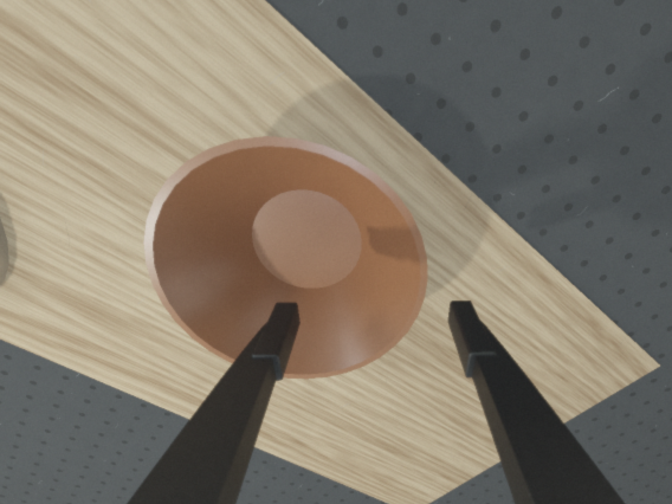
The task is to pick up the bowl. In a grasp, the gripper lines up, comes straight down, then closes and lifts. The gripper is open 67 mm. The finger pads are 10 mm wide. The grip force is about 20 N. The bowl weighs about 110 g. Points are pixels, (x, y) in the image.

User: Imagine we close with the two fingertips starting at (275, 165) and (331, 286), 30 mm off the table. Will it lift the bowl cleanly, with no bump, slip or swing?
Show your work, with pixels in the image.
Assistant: Way in: a finger hits the bowl at (267, 148).
Answer: No
